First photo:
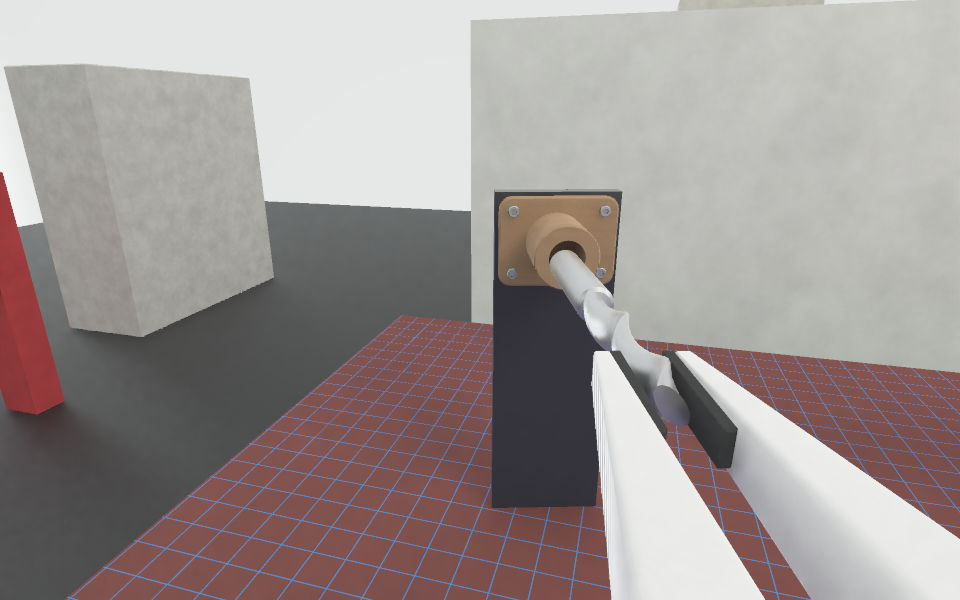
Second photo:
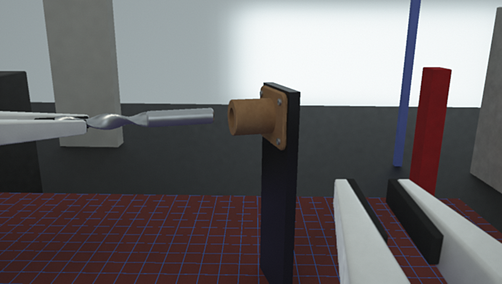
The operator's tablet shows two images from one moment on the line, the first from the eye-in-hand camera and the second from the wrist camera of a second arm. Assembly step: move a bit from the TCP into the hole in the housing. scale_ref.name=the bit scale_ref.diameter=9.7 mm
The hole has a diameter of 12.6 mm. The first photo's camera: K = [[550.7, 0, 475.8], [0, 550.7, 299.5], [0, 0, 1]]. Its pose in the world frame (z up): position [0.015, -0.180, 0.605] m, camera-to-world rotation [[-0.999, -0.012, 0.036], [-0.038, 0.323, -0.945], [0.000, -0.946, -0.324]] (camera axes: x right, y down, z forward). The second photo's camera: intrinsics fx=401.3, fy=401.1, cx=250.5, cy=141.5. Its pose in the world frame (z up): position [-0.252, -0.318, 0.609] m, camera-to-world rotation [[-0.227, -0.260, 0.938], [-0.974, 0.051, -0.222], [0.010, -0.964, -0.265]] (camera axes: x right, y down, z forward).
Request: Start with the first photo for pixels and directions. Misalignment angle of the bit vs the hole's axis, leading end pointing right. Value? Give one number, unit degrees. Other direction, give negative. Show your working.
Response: Leading end at [564, 263]
50 mm back along its center line: [606, 320]
If it were straight, that would be at [601, 319]
The difference has a component of 5.2 px right
At about 4.23 px/mm, that's 5.2 / 4.23 = 1.2 mm
Its rear end leans asin(1.2 / 50) = 1° that way, so its leading end points left
Final answer: -1

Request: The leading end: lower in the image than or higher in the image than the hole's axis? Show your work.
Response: Leading end at [564, 263], hole at [567, 258]
Gap along the axis ≈ 11.4 mm
Pushed straight in, it lands at [558, 255]
Its miss has a component of 3.6 px toward the top of the picture
Scale that way ≈ 2.85 px/mm
Offset = 3.6 / 2.85 = 1.3 mm
Final answer: Higher
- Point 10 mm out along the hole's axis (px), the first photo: [573, 266]
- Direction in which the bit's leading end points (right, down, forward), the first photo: [-0.05, -0.33, 0.94]
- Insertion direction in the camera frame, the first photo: [-0.02, -0.32, 0.95]
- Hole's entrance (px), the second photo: [231, 117]
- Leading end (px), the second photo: [212, 115]
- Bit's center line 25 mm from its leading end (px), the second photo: [172, 117]
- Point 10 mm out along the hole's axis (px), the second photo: [216, 118]
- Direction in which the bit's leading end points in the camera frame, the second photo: [0.95, -0.08, 0.30]
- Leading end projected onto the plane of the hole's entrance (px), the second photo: [230, 114]

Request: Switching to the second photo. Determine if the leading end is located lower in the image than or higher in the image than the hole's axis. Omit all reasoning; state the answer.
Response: Higher
